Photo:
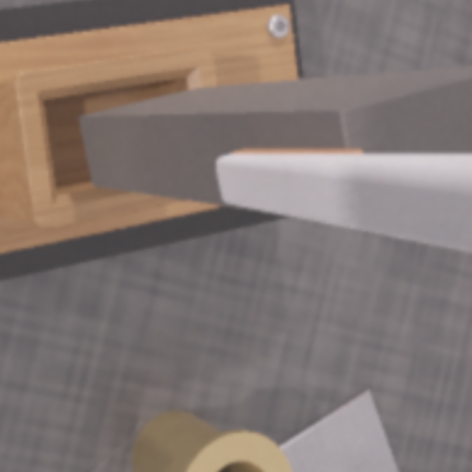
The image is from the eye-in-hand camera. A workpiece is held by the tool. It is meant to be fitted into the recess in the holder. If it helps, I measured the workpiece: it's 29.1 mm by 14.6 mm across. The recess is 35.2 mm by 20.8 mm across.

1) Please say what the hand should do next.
Turn the workpiece 4° clockwise, as seen from its tail end. Then guide it straight in.

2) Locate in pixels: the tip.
x=146, y=135

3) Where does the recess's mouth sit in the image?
x=127, y=135

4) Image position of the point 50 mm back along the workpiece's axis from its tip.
x=320, y=139

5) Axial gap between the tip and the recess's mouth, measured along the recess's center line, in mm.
5.5 mm

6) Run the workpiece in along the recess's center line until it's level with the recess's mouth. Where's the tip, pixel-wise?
x=133, y=135
